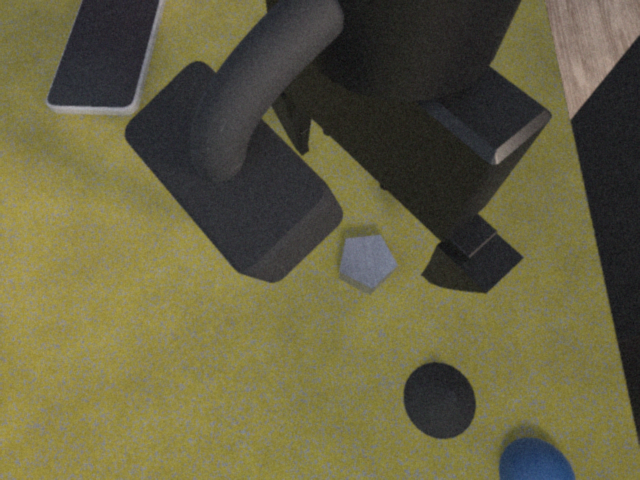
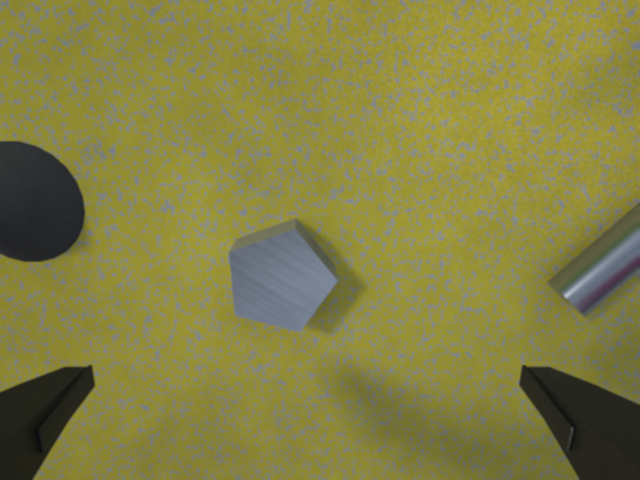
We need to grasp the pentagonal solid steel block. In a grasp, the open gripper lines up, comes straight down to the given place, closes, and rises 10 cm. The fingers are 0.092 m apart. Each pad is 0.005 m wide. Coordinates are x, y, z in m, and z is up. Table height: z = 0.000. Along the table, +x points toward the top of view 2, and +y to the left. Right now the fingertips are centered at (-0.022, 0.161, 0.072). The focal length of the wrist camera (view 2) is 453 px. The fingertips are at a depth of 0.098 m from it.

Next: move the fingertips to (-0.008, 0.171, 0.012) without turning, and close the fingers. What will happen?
It slips out as the fingers close.

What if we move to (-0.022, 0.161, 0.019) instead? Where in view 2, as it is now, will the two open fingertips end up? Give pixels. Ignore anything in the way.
(168, 281) and (449, 282)

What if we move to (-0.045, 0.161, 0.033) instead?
(162, 363) and (455, 363)

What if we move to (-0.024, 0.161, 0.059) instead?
(120, 349) and (495, 349)

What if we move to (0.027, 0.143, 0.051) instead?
(188, 130) and (586, 134)

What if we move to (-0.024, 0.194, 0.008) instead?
(85, 273) and (348, 274)
